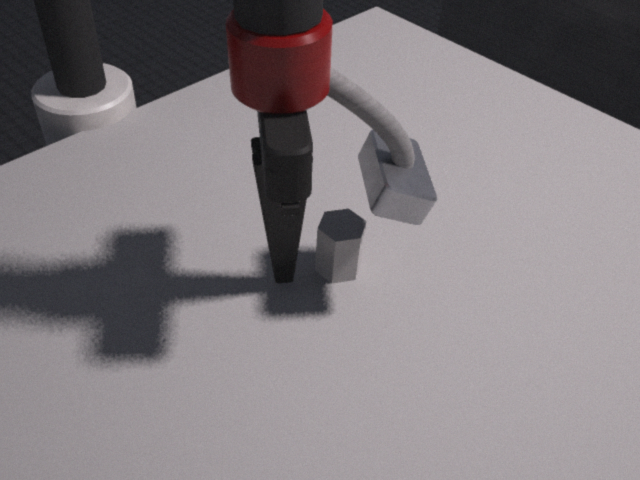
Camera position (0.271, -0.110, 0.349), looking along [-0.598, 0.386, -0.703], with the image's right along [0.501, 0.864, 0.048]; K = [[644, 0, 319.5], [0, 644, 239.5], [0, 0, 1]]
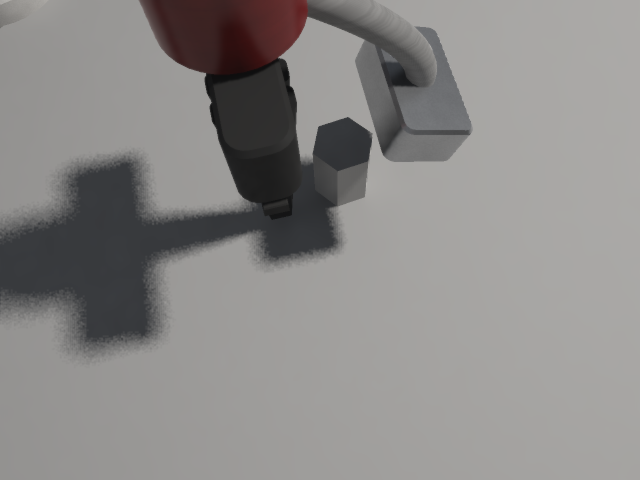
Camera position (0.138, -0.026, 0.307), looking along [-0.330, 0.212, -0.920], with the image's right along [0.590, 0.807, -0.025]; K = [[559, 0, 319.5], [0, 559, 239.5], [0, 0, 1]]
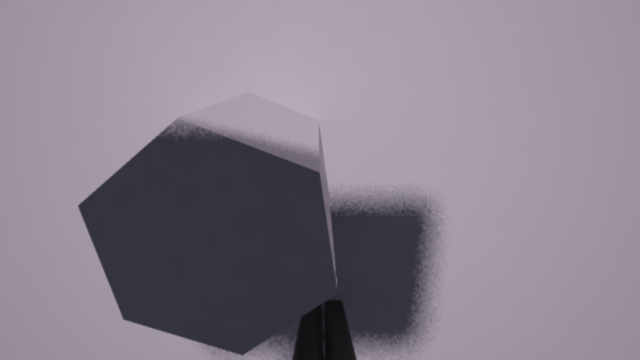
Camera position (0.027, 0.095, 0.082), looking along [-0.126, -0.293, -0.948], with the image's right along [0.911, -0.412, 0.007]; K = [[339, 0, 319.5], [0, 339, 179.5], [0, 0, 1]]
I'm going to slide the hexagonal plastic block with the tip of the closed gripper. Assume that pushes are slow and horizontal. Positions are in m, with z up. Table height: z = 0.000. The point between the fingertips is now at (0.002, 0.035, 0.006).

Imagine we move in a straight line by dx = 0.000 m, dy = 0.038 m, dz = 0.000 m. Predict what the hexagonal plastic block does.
It slides, and turns clockwise by about 25° (seen from above).
